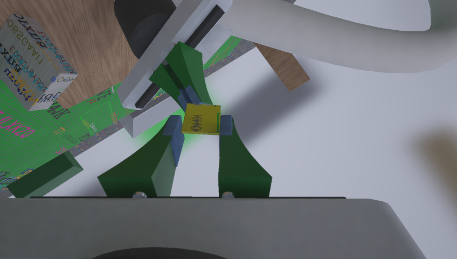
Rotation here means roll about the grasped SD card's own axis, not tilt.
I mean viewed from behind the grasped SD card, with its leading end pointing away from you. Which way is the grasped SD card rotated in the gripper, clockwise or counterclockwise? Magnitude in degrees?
Clockwise, 6 degrees
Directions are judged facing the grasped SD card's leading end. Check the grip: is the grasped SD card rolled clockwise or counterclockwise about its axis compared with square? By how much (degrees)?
Counterclockwise, 6 degrees
